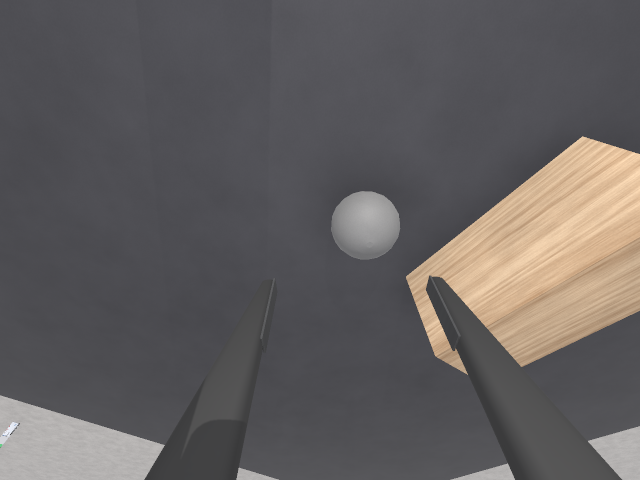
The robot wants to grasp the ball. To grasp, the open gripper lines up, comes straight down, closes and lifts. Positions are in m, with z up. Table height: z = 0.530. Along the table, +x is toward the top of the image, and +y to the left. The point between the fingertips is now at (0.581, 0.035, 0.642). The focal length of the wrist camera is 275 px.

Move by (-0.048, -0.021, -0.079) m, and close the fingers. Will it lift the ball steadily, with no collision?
No.

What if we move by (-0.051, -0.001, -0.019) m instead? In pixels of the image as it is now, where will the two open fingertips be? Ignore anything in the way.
(289, 327) and (398, 325)

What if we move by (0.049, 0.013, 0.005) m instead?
(217, 178) and (424, 173)

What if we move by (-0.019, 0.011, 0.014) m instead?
(250, 341) and (402, 340)

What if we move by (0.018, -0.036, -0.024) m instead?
(359, 219) and (498, 216)

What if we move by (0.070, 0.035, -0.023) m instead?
(168, 89) and (349, 83)

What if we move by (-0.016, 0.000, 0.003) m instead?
(278, 316) and (421, 314)

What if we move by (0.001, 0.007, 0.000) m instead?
(259, 283) and (411, 280)

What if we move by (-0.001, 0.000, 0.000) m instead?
(276, 286) and (426, 283)
